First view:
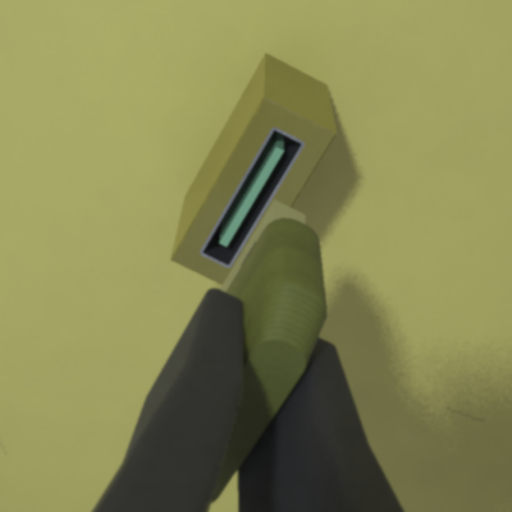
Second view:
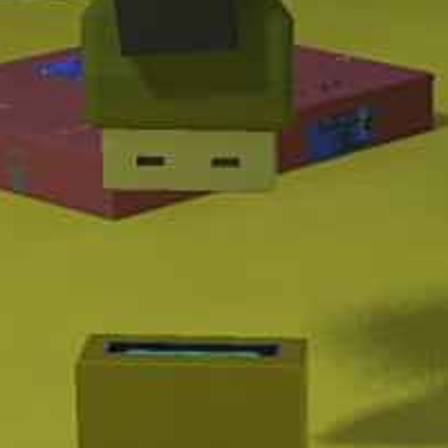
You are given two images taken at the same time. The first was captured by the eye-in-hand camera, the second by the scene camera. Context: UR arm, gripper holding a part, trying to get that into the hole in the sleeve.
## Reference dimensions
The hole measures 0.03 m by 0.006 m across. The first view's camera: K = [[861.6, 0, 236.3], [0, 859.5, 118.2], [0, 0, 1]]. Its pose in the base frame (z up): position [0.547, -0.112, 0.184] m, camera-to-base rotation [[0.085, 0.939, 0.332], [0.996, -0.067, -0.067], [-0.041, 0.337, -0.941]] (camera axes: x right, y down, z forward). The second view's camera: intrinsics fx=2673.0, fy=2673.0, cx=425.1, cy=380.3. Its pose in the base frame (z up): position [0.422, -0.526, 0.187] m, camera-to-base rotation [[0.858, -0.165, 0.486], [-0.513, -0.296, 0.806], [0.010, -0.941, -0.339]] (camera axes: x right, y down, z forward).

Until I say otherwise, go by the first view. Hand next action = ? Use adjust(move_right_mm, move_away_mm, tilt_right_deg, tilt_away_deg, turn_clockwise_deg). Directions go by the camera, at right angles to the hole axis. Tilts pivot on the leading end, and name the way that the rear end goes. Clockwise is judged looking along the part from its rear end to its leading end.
adjust(0.1, -0.1, 0, 0, 0)
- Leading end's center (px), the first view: x=245, y=278
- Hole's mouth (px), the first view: x=250, y=199
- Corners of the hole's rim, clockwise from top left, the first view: x=274, y=129, x=302, y=143, x=228, y=265, x=202, y=252
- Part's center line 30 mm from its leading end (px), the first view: x=238, y=396
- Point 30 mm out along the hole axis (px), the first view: x=246, y=278
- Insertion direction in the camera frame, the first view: [0.04, -0.34, 0.94]
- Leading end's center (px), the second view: x=190, y=187
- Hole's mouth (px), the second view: x=192, y=349
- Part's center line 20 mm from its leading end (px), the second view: x=188, y=74
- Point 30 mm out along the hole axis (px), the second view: x=189, y=185
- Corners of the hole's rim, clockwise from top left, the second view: x=111, y=342, x=278, y=345, x=275, y=356, x=106, y=353
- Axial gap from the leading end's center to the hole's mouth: 29.8 mm
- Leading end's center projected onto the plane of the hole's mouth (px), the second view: x=193, y=349
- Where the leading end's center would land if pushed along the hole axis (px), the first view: x=250, y=200
